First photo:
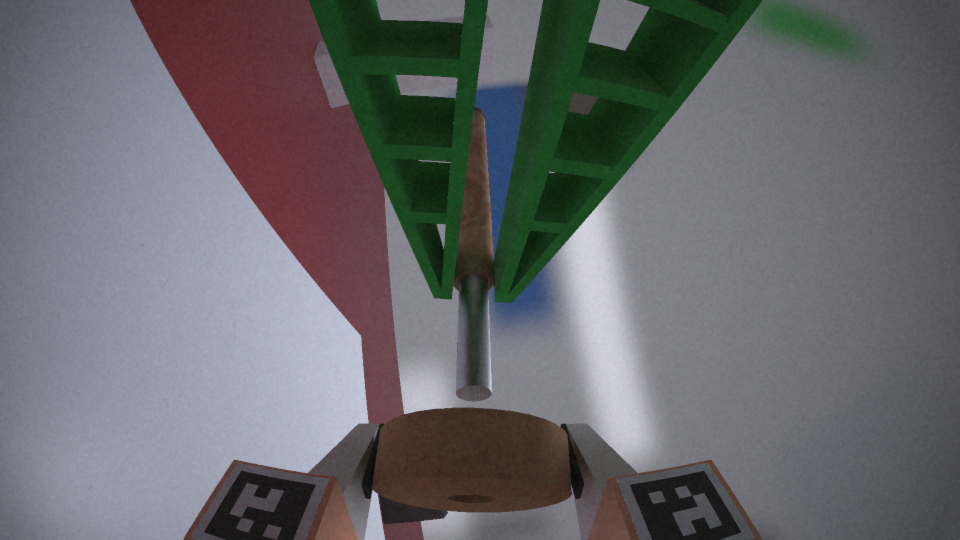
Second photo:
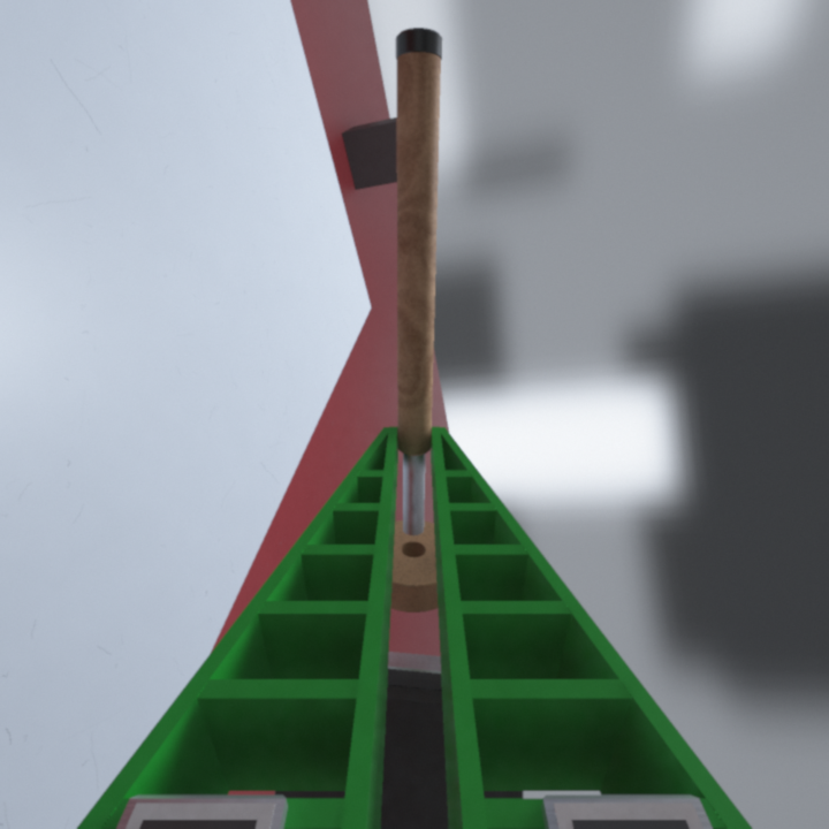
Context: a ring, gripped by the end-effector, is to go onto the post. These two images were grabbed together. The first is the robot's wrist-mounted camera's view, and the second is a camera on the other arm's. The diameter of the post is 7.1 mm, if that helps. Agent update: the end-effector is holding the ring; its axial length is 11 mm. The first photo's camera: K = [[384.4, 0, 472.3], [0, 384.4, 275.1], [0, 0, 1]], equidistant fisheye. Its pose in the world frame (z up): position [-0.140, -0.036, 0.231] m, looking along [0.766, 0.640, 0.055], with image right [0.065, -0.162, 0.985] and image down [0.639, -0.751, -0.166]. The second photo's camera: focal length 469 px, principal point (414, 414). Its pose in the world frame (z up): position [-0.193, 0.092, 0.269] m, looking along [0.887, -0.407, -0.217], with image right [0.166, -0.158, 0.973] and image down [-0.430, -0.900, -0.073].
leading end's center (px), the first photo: (473, 443)
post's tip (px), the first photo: (473, 393)
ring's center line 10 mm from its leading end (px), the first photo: (471, 494)
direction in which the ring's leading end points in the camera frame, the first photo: [0.03, -0.73, 0.69]
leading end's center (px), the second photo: (413, 549)
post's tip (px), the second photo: (413, 529)
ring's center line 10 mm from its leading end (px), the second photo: (412, 572)
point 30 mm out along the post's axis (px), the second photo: (412, 599)
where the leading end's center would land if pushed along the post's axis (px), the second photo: (413, 525)
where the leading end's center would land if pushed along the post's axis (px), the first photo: (473, 398)
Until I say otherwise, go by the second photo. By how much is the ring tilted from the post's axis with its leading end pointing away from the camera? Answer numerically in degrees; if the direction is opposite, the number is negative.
-1
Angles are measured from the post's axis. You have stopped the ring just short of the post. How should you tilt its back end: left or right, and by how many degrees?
Right, 2°
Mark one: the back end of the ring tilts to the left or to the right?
left
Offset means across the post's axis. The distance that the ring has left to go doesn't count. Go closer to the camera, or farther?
Closer.
